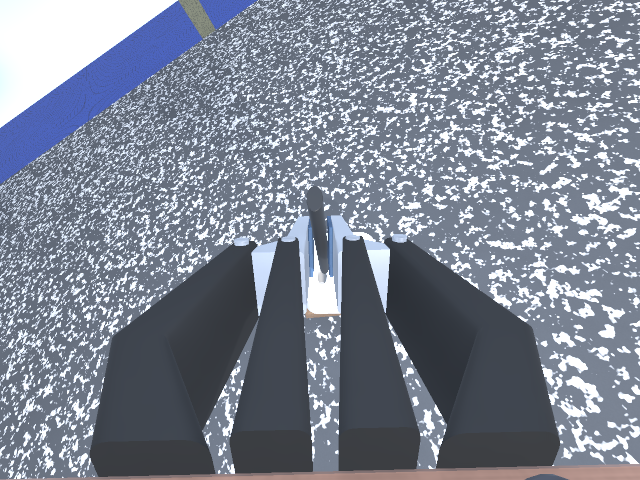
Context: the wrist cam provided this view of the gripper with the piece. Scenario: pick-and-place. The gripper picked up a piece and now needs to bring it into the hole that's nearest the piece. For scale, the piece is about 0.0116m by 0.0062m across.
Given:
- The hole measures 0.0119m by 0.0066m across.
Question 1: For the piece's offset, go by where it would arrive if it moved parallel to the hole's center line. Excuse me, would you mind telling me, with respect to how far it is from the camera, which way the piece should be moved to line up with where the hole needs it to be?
Farther from the camera
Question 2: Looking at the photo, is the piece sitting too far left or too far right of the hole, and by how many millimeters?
Too far right, 1.6 mm
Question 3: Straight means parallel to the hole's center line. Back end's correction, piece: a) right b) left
a
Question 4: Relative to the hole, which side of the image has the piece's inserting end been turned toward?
Right
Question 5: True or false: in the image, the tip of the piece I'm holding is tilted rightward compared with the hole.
True
